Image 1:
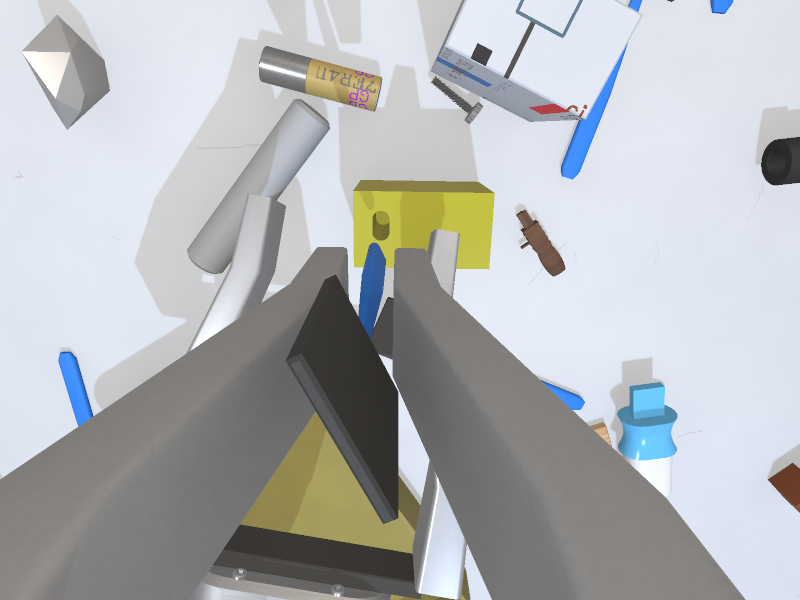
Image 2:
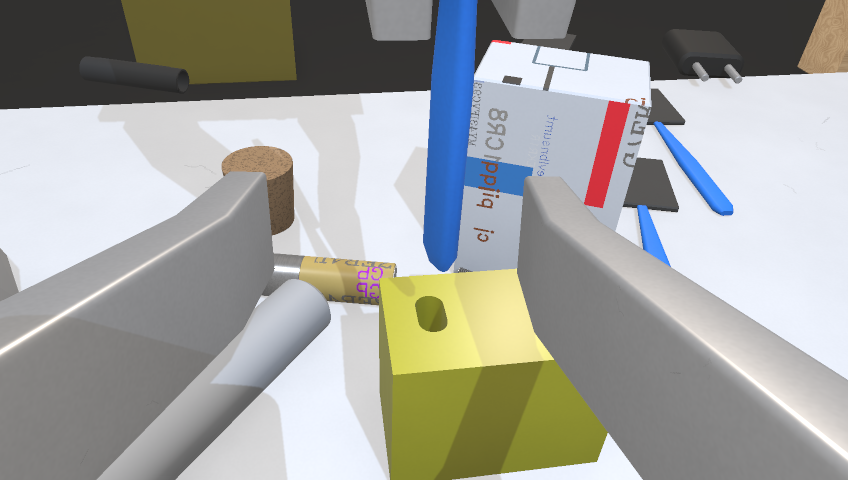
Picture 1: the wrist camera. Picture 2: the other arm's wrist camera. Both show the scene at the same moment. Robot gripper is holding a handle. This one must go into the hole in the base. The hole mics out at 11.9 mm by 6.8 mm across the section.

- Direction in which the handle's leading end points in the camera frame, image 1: [0.00, -0.32, 0.95]
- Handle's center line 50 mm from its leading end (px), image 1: (370,294)
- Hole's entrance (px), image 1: (380,225)
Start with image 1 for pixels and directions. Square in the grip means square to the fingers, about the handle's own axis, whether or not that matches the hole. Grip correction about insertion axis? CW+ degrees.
+26°
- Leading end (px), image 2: (438,263)
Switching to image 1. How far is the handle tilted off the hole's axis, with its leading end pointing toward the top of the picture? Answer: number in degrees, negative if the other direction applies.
0
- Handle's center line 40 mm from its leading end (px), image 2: (452,80)
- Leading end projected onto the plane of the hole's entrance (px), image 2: (433,331)
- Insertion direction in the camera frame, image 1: [0.00, -0.32, 0.95]
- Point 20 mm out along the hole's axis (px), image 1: (379,236)
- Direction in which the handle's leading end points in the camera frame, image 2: [-0.05, 0.79, 0.61]
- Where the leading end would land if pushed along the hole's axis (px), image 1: (379,240)
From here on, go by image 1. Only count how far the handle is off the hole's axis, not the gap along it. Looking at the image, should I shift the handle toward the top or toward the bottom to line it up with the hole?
Shift it toward the top of the image.
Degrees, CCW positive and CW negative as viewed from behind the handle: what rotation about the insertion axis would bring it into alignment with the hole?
-26°
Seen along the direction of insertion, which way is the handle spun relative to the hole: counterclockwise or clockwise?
It's spun counterclockwise.
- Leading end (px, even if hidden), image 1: (377,251)
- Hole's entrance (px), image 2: (431,313)
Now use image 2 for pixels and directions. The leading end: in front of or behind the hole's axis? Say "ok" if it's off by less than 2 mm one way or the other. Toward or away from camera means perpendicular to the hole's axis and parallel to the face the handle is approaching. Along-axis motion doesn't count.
In front
